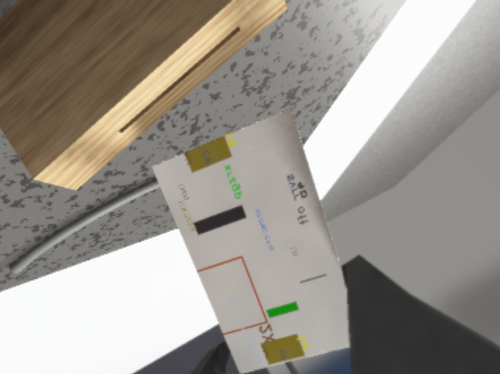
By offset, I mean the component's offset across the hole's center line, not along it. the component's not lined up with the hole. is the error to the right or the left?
to the right

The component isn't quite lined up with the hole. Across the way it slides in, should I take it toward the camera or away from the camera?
away

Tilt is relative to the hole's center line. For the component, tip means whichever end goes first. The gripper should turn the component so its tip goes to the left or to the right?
So the tip goes to the left.

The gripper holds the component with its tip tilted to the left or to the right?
The tip is tilted to the right.

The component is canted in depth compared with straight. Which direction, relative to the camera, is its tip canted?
Toward the camera

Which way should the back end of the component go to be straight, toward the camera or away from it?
Toward the camera, by 14.4°.

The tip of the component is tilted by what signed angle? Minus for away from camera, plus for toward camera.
+14.4°
